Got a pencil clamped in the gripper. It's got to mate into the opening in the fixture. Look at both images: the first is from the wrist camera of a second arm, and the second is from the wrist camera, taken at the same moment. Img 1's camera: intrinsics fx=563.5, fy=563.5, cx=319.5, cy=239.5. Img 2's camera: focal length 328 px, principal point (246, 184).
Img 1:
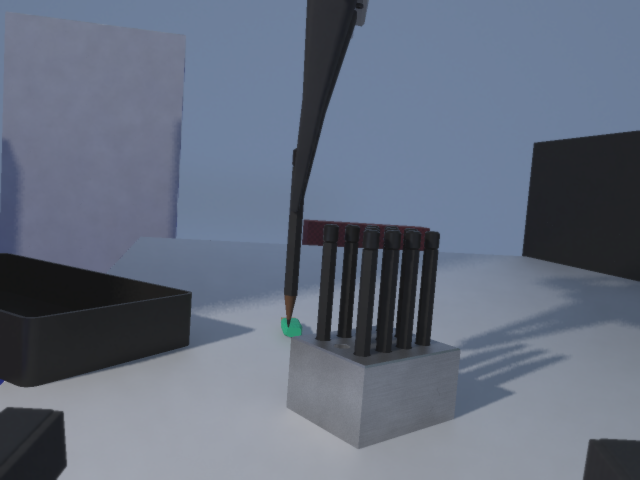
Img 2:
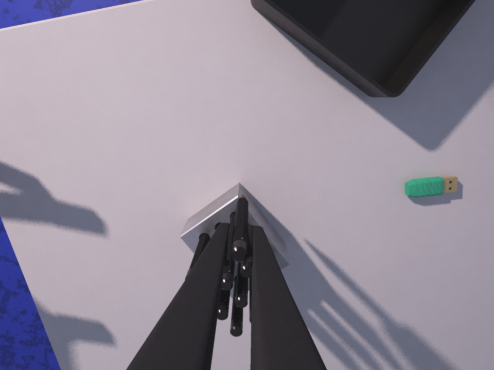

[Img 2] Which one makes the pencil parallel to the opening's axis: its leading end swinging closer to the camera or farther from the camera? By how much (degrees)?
0°

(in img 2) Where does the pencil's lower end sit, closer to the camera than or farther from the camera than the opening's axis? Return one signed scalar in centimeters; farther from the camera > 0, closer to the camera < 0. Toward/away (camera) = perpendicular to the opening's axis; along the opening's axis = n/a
-2.85

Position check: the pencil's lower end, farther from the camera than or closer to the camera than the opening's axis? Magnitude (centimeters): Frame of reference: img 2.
2.85 cm closer

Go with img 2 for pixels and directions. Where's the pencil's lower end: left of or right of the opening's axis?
right

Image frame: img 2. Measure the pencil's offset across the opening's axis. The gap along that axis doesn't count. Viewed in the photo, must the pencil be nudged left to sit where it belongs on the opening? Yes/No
Yes
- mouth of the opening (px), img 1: (341, 346)
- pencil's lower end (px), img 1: (288, 327)
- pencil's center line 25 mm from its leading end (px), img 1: (291, 278)
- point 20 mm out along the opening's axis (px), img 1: (344, 305)
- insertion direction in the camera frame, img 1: [-0.07, 0.99, 0.08]
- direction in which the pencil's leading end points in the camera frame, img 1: [-0.07, 0.99, 0.08]
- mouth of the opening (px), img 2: (220, 227)
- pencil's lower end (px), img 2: (243, 194)
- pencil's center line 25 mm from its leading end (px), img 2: (242, 206)
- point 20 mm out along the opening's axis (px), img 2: (217, 239)
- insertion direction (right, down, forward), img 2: [0.01, -0.26, 0.96]
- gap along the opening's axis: 0.36 cm
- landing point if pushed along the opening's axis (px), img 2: (243, 193)
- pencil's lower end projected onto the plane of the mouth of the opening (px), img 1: (287, 334)
